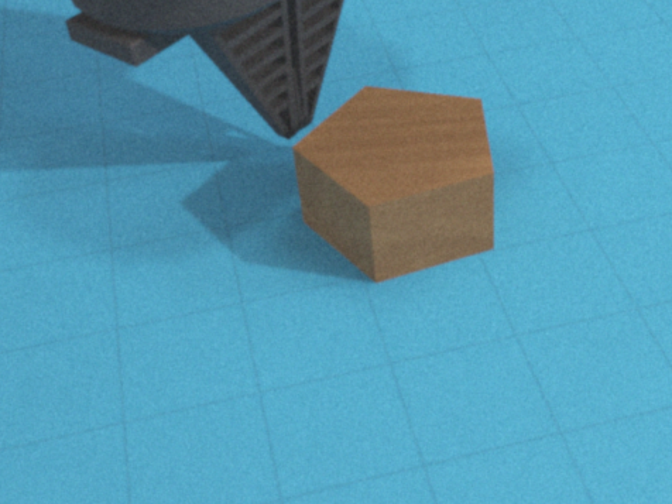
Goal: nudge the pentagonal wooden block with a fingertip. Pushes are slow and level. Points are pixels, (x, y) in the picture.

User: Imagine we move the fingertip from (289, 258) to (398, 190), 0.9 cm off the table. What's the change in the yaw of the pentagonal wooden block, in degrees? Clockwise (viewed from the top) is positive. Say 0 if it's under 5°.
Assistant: 0
